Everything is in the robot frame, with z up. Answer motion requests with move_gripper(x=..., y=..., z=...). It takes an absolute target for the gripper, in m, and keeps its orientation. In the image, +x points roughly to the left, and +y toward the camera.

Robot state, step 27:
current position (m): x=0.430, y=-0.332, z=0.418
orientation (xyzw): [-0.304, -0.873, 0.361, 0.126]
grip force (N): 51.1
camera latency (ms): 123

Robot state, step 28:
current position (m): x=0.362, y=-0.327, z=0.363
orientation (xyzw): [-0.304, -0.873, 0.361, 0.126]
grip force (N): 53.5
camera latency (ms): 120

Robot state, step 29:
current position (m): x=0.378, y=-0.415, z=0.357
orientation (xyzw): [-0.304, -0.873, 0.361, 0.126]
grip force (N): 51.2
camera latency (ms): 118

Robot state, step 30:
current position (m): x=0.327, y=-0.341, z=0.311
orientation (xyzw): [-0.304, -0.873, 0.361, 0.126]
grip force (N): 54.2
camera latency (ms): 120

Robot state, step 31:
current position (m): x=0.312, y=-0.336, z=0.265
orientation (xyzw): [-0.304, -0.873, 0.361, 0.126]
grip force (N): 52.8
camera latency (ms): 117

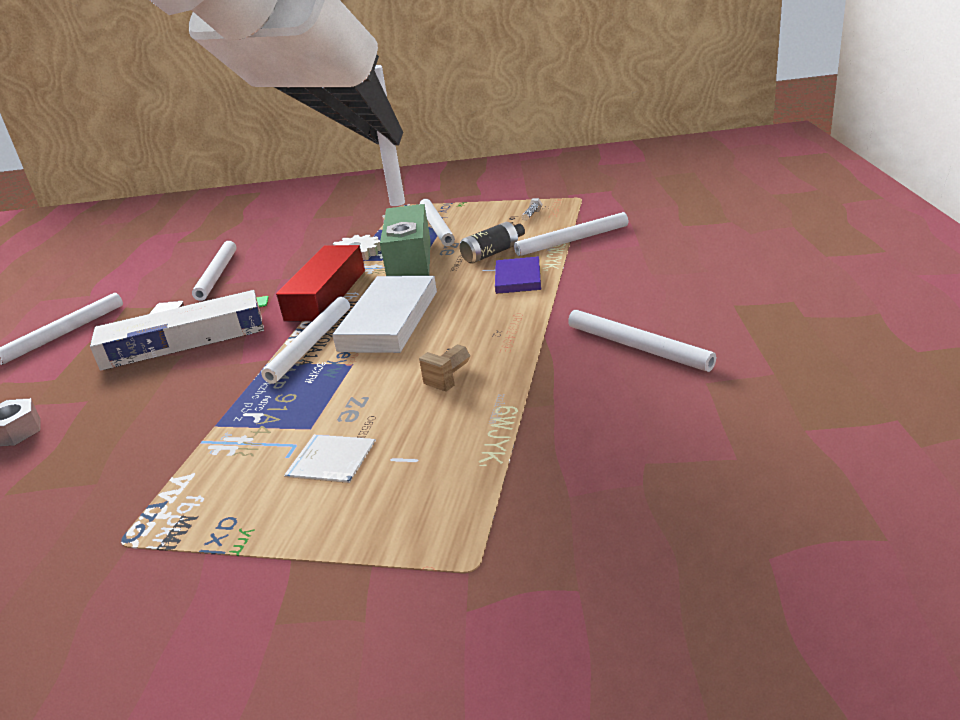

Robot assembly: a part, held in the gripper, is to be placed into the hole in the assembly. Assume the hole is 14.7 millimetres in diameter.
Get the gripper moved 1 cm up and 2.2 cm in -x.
move_gripper(x=0.290, y=-0.336, z=0.275)
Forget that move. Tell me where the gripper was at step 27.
x=0.430, y=-0.332, z=0.418
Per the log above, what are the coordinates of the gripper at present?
x=0.312, y=-0.336, z=0.265
